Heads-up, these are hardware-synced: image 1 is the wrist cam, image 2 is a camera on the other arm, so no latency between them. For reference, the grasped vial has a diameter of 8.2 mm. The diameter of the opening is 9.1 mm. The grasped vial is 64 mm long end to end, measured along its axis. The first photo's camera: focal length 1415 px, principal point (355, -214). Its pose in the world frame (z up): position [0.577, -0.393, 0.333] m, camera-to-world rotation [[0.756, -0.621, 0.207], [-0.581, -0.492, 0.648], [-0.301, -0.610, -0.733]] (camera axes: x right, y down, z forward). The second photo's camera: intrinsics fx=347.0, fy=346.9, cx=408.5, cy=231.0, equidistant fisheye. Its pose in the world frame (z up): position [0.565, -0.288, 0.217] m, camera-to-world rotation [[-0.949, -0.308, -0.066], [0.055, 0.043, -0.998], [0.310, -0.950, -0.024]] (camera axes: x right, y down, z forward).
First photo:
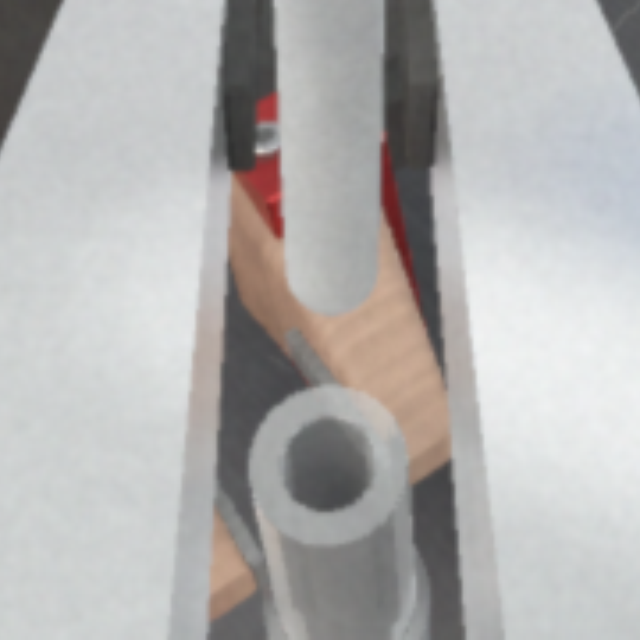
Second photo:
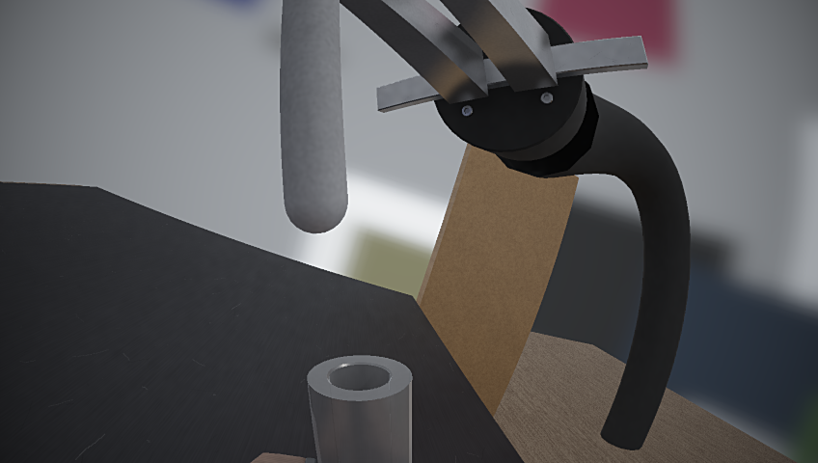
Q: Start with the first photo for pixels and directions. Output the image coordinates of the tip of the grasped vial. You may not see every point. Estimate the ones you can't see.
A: (332, 293)

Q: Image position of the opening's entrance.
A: (328, 462)

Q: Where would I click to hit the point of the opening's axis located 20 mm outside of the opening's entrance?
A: (314, 354)

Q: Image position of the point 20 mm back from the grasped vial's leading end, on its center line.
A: (331, 146)

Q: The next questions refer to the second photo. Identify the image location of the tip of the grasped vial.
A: (319, 233)

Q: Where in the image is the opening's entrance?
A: (359, 375)

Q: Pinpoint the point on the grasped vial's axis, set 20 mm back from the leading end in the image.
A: (310, 82)

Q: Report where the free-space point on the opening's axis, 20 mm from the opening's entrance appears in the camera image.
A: (355, 239)

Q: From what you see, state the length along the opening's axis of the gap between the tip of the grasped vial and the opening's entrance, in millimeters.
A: 21

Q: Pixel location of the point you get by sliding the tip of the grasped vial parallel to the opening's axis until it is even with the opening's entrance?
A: (326, 384)

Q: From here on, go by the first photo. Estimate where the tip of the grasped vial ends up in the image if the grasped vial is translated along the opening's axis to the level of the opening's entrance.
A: (345, 409)

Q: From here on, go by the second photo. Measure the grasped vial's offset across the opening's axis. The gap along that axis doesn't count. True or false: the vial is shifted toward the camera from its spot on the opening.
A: True

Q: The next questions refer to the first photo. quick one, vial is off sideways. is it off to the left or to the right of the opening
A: to the right

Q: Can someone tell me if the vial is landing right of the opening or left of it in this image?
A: It's landing right of it.

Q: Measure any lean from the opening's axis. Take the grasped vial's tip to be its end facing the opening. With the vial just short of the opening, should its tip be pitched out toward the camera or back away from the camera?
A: Back away from the camera

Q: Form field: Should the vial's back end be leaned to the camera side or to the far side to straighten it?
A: The back end should be leaned 3° to the camera side.
